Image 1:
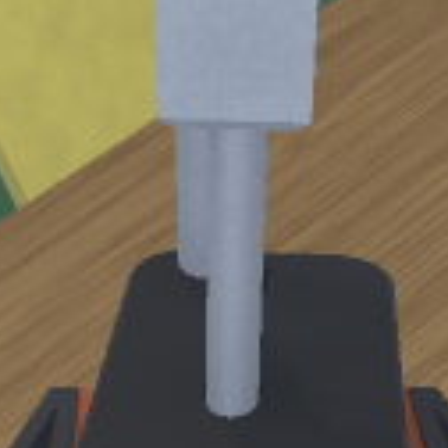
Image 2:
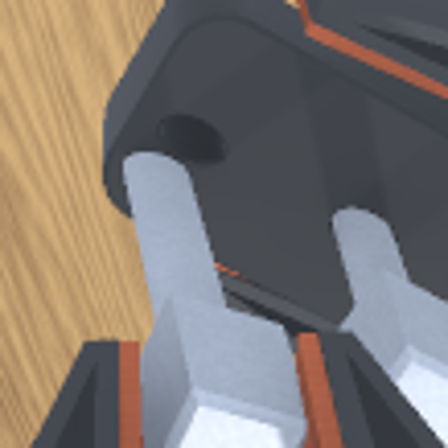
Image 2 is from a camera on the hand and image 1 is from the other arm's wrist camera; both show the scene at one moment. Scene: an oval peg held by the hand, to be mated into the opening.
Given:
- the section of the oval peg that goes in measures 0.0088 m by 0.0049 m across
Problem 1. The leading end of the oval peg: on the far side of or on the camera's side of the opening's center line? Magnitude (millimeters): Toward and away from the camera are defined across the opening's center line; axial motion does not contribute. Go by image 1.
Far side, 2.5 mm

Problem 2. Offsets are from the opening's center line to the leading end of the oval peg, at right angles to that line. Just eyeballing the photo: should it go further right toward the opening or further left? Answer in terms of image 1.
It should go further right.

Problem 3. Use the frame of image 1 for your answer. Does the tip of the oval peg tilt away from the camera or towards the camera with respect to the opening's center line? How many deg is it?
Away, 5°

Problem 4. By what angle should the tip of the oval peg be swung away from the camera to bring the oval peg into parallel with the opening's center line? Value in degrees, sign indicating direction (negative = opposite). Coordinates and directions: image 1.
-5

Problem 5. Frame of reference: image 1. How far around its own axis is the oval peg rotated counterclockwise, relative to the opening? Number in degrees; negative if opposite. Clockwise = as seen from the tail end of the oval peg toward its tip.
+8
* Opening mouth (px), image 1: (247,279)
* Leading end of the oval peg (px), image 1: (199,257)
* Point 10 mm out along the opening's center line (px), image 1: (249,191)
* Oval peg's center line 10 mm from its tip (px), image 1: (199,173)
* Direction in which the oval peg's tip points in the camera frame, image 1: [0.00, 0.78, 0.63]
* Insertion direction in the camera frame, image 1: [0.00, 0.83, 0.55]
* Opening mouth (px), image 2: (192,140)
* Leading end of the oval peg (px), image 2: (156,172)
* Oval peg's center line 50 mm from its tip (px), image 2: (210,388)
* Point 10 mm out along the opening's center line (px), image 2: (196,171)
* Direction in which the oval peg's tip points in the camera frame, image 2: [-0.09, -0.55, 0.83]
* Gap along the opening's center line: 1.4 mm
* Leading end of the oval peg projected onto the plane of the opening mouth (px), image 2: (156,168)
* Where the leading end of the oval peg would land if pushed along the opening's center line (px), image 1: (199,269)

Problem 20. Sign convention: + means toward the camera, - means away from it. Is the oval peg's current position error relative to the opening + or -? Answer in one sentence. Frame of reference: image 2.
The error is -.

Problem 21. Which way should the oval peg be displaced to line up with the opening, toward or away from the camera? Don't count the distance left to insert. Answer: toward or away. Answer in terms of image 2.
toward
